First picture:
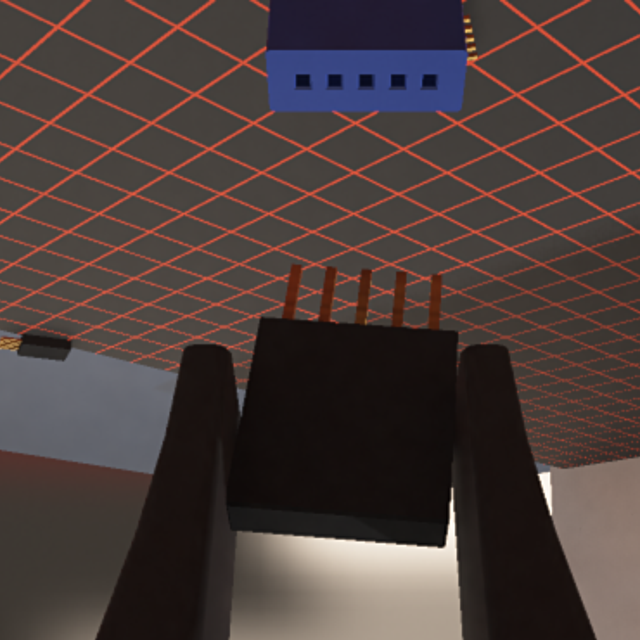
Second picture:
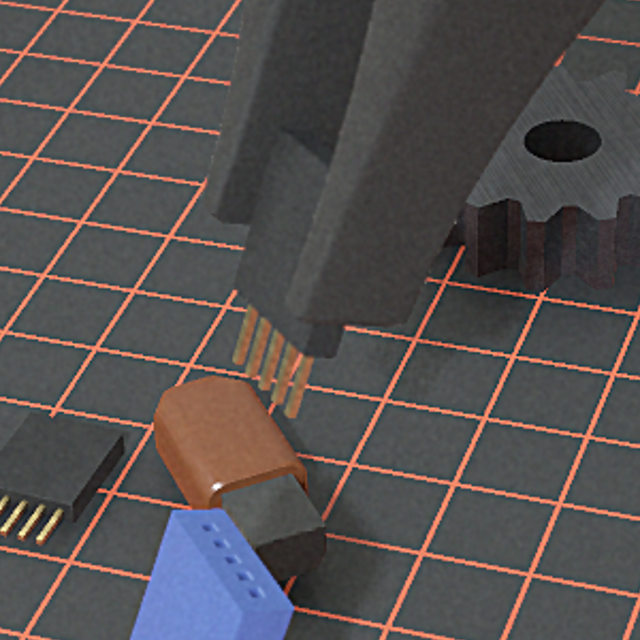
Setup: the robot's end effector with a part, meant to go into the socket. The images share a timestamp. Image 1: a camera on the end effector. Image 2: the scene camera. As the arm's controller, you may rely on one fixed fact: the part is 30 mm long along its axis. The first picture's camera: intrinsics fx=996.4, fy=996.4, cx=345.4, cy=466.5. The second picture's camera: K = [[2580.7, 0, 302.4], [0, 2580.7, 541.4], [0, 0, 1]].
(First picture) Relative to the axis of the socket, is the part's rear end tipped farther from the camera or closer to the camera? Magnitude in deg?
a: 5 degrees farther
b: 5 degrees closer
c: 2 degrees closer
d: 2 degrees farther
c
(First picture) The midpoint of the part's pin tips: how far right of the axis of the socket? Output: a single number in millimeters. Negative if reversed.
0
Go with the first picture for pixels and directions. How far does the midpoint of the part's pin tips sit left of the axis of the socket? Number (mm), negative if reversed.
0
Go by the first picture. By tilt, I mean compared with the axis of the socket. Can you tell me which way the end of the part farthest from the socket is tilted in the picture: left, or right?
Left
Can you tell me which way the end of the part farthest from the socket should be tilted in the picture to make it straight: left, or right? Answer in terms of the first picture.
Right
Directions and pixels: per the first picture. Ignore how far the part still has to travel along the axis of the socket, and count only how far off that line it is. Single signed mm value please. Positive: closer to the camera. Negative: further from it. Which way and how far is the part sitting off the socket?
-4
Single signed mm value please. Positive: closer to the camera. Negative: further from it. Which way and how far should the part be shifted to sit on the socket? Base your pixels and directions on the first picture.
4
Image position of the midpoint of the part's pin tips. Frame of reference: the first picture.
(366, 273)
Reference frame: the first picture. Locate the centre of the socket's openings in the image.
(366, 81)
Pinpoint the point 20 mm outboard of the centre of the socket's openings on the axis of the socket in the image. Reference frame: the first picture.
(368, 207)
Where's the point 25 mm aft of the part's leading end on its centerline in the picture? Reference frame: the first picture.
(341, 480)
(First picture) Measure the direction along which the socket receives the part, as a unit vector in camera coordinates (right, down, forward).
[0.00, -0.84, 0.55]
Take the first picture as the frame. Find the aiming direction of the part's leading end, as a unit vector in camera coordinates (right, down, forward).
[0.10, -0.82, 0.56]
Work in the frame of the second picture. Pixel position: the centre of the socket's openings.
(232, 559)
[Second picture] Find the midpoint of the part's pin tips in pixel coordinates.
(263, 388)
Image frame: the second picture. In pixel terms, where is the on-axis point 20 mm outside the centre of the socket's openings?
(278, 426)
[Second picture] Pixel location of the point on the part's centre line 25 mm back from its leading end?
(320, 197)
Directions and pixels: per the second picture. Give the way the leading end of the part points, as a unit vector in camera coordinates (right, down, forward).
[-0.27, 0.87, 0.42]
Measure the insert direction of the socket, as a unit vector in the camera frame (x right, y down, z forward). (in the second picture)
[-0.29, 0.81, 0.50]
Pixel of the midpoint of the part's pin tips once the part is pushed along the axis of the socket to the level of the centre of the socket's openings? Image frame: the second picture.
(205, 558)
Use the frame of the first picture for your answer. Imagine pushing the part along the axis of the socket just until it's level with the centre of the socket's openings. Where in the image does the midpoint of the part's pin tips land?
(364, 110)
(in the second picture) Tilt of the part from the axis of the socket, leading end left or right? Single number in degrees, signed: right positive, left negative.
2
